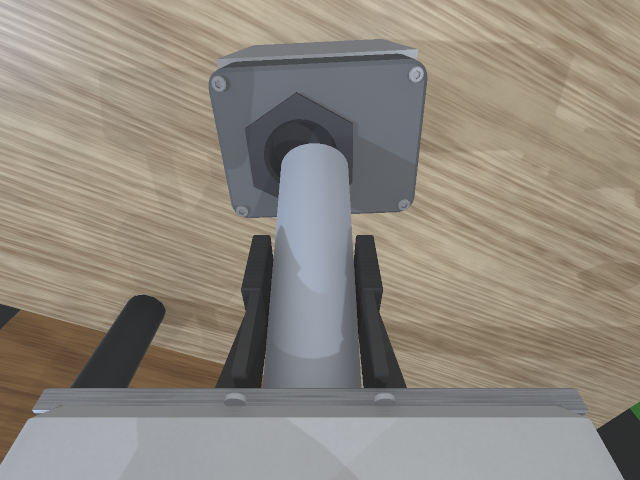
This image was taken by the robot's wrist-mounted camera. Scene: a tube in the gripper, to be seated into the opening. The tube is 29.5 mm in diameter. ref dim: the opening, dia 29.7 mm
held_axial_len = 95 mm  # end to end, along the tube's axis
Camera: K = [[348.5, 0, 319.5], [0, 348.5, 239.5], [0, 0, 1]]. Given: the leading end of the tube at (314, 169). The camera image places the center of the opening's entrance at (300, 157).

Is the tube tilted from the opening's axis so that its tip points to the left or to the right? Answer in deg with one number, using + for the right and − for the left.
-2

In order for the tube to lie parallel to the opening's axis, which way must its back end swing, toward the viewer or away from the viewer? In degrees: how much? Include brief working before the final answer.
Tip at (314, 169)
50 mm back along its center line: (313, 269)
If it were straight, that would be at (313, 225)
The difference has a component of 51.2 px away from the viewer
At about 2.44 px/mm, that's 51.2 / 2.44 = 21.0 mm
Its back end leans asin(21.0 / 50) = 25° that way, so its tip points toward the viewer
So: Toward, 25°

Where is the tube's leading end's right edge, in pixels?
(347, 171)

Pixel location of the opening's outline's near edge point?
(303, 123)

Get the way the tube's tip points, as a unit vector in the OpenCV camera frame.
[0.00, -0.84, 0.54]

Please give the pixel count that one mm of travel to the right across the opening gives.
2.2

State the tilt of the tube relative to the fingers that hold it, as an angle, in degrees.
16°

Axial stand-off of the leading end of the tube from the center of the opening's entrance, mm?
6.3 mm

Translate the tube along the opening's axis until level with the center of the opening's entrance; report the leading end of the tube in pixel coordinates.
(314, 164)
